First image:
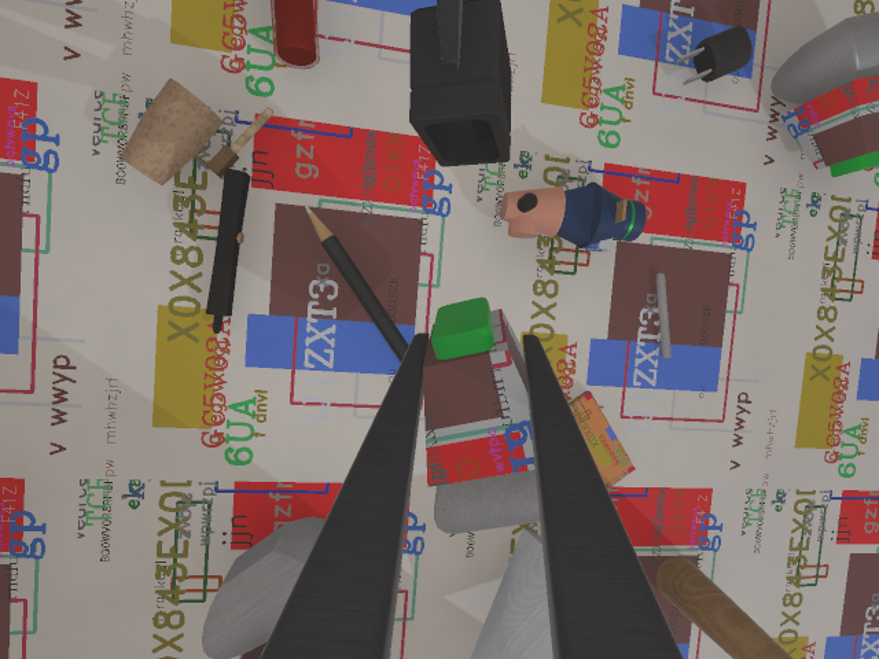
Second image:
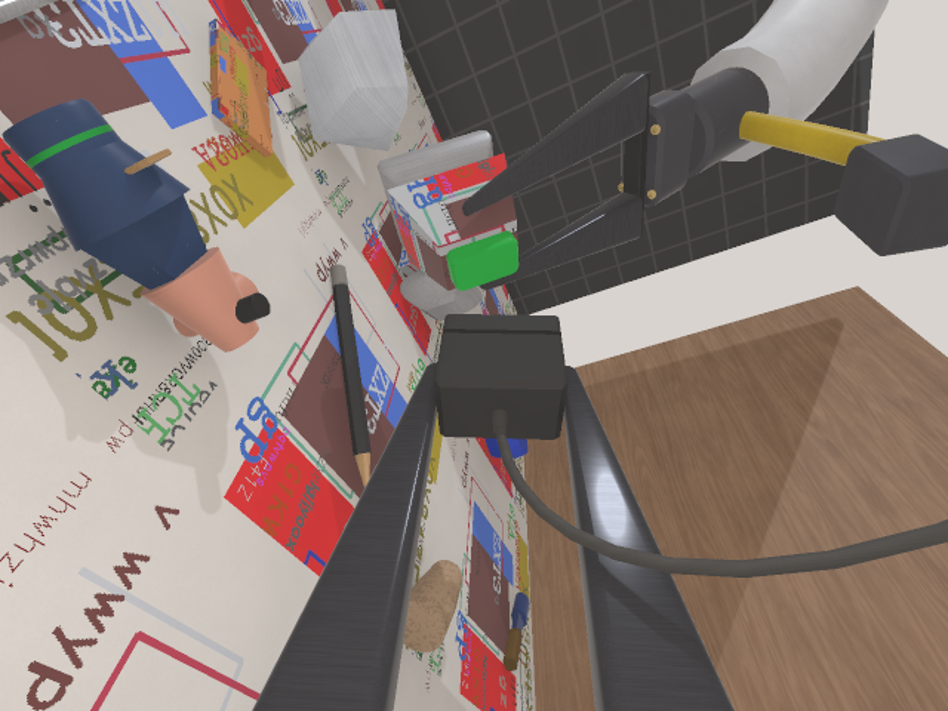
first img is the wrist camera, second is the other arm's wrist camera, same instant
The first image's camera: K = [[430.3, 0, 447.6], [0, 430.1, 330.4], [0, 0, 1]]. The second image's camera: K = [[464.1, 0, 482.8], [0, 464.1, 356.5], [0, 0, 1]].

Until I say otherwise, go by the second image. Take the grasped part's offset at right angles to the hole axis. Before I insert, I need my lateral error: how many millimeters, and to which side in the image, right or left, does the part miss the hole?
6.9 mm, left

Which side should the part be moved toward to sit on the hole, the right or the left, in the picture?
right

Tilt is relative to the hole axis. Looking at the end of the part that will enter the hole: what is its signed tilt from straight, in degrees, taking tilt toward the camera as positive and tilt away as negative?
-10°

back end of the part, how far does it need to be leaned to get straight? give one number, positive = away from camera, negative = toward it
+10°

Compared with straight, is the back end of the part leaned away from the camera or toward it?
Toward the camera

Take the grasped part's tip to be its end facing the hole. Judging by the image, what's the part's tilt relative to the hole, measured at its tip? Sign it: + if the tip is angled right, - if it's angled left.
24°

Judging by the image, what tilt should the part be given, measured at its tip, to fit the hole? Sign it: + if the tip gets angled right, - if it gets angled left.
-24°

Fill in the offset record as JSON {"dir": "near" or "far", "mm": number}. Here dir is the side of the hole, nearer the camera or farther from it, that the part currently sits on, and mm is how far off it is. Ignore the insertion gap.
{"dir": "far", "mm": 2.5}

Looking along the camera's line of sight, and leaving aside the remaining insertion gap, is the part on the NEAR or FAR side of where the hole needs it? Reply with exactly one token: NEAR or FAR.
FAR
